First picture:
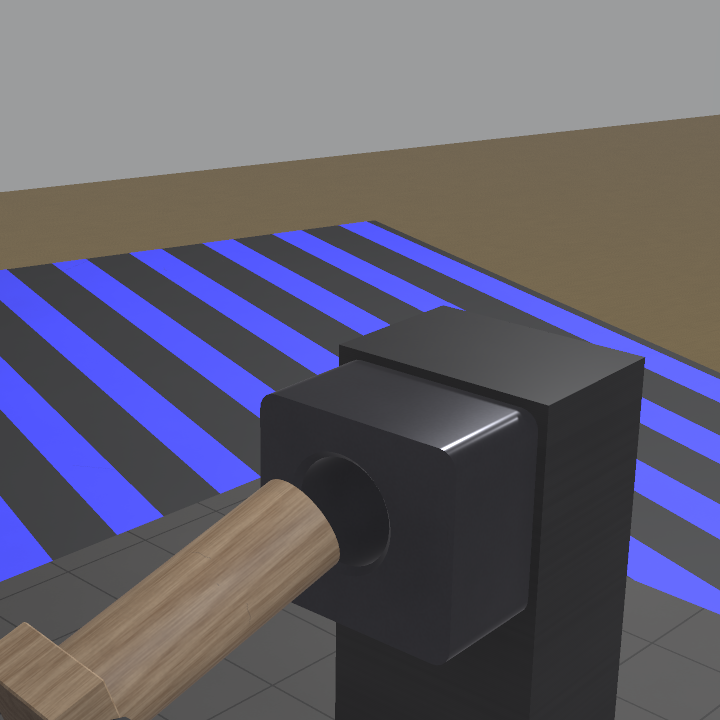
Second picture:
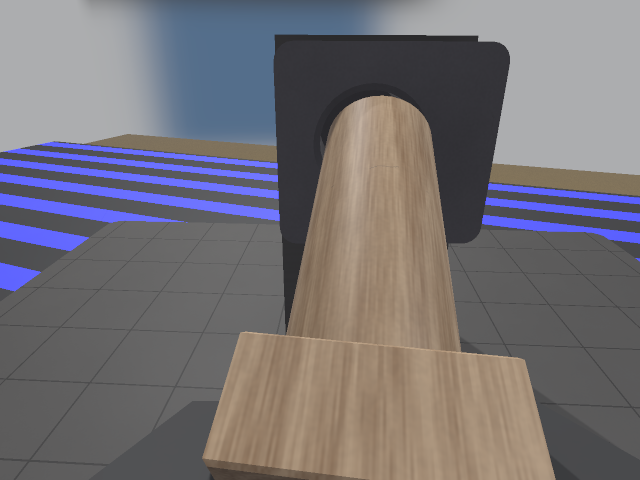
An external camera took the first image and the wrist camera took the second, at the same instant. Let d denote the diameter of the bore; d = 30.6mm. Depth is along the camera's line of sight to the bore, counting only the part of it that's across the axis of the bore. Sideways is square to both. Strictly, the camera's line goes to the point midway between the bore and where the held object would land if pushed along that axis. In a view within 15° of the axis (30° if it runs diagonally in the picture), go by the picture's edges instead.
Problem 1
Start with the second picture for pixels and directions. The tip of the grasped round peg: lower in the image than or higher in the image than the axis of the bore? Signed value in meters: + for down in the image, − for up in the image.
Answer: -0.003
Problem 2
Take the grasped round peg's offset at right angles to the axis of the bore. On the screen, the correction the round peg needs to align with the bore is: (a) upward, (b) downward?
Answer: (b) downward
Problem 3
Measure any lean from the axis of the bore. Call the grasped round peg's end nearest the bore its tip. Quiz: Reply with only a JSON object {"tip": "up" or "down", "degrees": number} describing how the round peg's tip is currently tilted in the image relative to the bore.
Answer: {"tip": "up", "degrees": 19.7}
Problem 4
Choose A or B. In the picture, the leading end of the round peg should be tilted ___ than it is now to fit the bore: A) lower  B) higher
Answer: A
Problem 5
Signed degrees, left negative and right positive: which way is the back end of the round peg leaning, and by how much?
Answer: -7.2°
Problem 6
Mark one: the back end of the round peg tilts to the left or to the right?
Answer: left
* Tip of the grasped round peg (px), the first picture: [302, 523]
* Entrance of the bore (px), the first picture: [339, 514]
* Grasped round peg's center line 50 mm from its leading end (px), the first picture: [152, 644]
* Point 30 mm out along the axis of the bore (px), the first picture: [260, 553]
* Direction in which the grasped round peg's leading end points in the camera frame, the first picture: [0.70, -0.52, 0.49]
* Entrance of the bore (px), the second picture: [371, 144]
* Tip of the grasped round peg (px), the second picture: [378, 145]
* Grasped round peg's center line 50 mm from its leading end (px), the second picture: [372, 293]
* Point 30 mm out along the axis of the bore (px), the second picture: [386, 170]
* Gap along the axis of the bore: 0.015 m
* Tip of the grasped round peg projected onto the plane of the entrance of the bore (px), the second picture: [371, 135]
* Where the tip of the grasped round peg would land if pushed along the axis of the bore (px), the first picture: [339, 504]
